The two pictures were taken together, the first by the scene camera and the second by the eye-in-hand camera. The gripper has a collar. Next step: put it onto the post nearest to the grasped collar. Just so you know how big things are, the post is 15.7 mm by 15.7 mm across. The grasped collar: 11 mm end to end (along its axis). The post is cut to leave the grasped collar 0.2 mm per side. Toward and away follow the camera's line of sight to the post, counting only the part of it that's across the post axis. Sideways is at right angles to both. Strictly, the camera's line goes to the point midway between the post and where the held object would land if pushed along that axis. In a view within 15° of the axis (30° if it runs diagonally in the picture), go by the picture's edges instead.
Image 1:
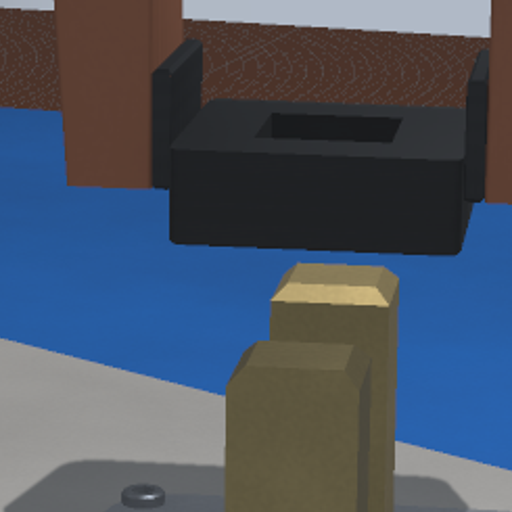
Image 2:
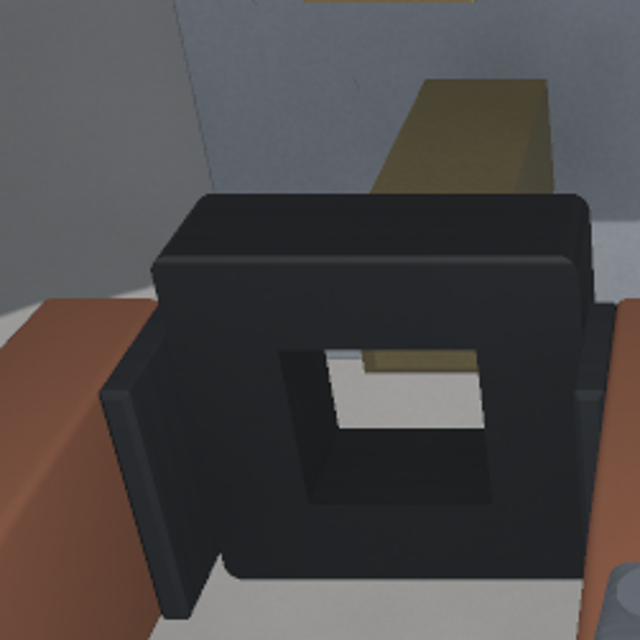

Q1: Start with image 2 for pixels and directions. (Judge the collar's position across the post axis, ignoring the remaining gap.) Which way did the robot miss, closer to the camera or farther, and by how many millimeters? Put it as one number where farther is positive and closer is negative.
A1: -6.2 mm
